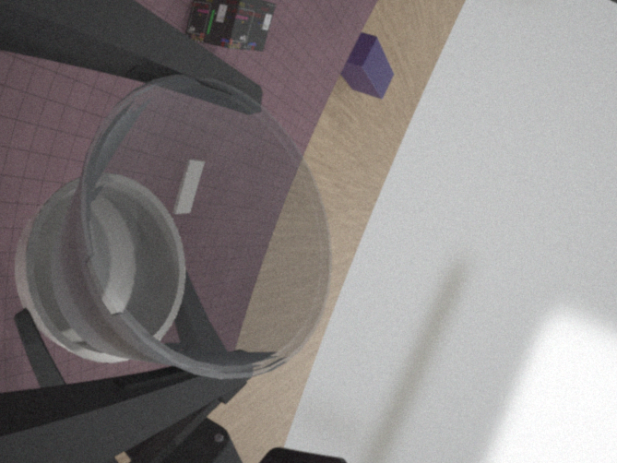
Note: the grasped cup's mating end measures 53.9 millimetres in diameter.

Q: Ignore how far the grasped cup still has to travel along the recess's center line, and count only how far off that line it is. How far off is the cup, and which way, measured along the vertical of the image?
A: 3 mm toward the bottom
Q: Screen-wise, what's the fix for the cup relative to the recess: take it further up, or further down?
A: Take it further up on the screen.
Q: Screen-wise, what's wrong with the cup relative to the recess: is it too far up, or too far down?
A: It's too far down on the screen.
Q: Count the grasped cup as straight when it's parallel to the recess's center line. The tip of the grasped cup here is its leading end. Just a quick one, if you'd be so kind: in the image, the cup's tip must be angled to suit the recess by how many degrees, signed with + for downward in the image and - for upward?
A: -10°
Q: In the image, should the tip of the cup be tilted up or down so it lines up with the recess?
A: up
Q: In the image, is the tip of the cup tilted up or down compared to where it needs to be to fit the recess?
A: down
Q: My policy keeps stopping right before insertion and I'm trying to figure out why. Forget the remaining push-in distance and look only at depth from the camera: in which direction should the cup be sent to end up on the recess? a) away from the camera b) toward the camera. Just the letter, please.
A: a
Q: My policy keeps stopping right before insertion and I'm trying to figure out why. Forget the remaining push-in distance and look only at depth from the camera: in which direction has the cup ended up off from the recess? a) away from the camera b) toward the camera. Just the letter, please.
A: b
